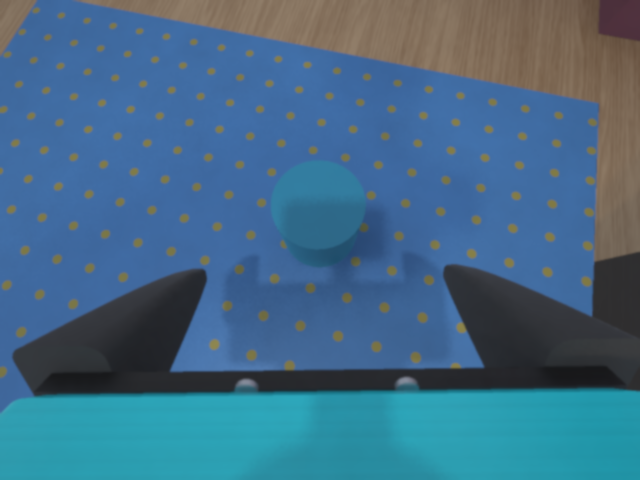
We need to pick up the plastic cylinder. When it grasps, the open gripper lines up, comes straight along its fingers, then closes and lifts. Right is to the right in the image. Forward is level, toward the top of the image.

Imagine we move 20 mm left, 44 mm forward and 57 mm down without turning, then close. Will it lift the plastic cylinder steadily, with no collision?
Yes

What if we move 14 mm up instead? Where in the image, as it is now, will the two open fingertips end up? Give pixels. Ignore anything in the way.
(192, 269) and (457, 264)

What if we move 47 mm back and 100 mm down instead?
(253, 363) and (396, 361)
